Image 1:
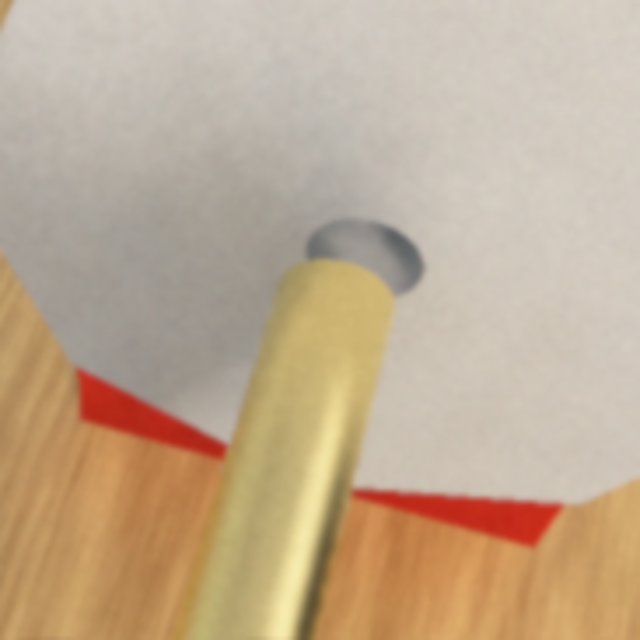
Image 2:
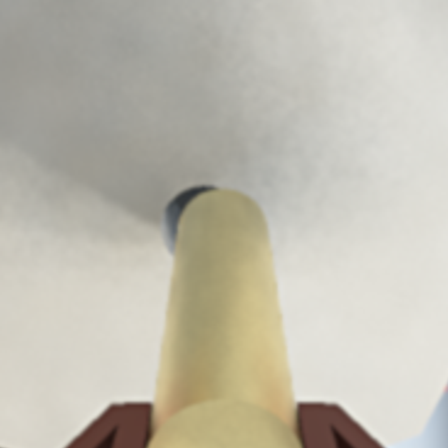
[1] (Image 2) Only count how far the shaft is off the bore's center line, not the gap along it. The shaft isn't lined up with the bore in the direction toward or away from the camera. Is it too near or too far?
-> Too near

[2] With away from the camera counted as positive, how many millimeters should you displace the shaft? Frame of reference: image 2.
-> 3 mm

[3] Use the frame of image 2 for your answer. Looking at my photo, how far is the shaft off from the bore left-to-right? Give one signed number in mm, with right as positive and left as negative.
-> +4 mm
